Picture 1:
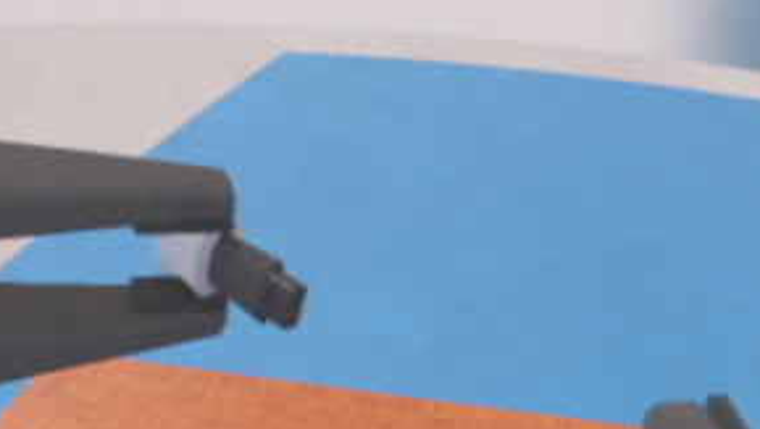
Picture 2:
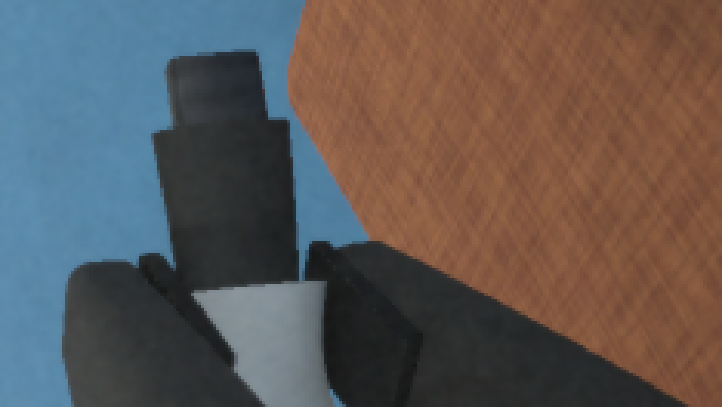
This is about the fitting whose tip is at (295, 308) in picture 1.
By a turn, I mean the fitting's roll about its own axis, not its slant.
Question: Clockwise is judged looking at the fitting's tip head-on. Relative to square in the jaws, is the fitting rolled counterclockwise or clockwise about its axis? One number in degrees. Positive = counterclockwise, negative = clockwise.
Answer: -10.9

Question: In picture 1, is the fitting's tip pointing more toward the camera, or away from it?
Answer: Toward

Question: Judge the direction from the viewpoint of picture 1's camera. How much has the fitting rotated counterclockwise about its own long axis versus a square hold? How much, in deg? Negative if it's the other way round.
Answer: -10.9
